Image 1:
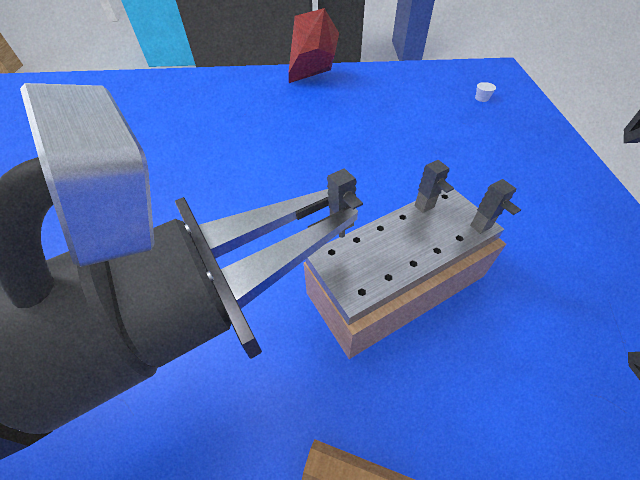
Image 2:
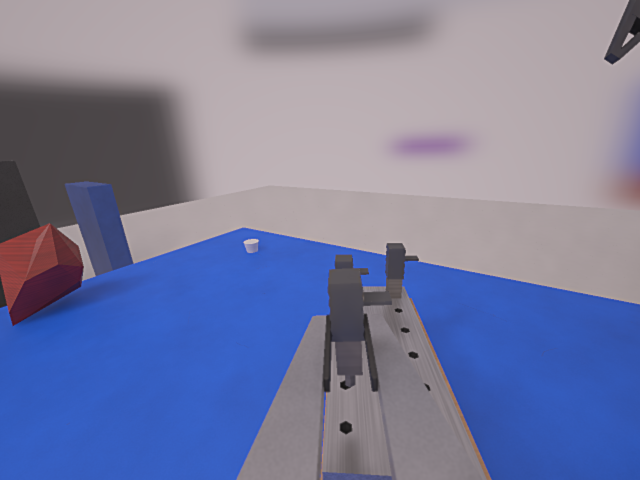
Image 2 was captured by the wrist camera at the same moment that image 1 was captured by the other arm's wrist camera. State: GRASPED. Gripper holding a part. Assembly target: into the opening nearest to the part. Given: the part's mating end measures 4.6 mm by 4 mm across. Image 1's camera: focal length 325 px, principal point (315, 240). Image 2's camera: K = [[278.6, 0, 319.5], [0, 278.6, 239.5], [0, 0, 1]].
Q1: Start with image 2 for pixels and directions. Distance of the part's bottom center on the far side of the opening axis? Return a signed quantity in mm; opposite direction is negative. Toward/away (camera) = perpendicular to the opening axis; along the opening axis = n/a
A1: +6.3
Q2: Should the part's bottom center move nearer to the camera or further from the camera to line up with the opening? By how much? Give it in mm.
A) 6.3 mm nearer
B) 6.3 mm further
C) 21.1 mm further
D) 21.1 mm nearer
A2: A
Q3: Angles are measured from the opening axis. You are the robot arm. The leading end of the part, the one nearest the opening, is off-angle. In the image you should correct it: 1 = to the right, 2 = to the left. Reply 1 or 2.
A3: 2
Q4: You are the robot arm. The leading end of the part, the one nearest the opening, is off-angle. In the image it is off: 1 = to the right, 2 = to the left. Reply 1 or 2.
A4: 1
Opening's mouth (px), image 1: (331, 252)
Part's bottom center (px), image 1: (341, 235)
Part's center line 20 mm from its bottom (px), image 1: (341, 213)
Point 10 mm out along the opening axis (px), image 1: (331, 243)
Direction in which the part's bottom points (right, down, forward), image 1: [0.06, 0.64, 0.77]
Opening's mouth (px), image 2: (345, 427)
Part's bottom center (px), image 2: (350, 382)
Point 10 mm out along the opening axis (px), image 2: (345, 408)
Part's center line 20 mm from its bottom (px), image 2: (348, 341)
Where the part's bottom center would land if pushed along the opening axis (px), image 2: (350, 413)
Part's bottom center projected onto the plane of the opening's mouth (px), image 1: (341, 250)
